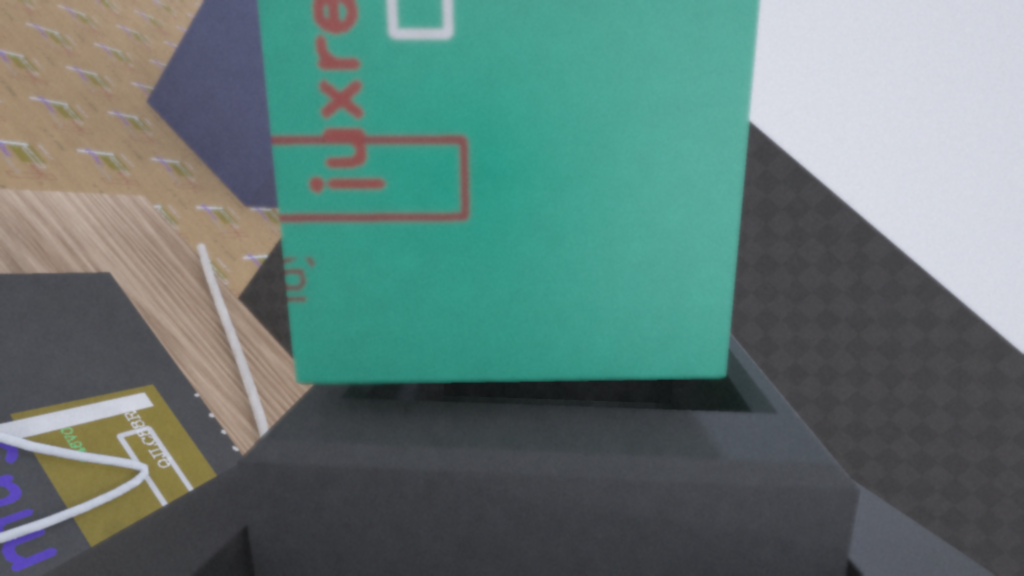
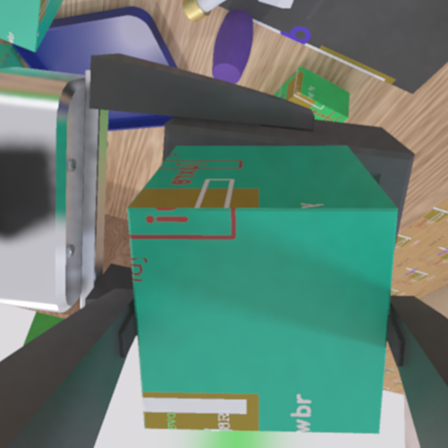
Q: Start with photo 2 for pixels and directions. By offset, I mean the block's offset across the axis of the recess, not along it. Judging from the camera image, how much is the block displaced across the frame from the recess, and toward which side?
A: 6.6 mm toward the left
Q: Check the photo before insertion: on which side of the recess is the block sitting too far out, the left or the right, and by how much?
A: The left, 6.6 mm
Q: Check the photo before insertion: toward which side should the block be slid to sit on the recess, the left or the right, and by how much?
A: The right, 6.6 mm
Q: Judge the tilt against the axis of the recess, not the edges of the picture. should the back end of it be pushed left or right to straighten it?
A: left
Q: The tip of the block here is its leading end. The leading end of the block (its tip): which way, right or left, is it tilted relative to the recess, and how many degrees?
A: Left, 2°
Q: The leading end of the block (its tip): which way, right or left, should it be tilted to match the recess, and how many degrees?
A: Right, 2°
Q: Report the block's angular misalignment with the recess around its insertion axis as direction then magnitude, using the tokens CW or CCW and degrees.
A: CCW 7
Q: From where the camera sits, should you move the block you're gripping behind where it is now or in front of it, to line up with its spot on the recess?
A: Behind
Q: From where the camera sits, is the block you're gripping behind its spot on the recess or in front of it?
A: In front
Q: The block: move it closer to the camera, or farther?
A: Farther
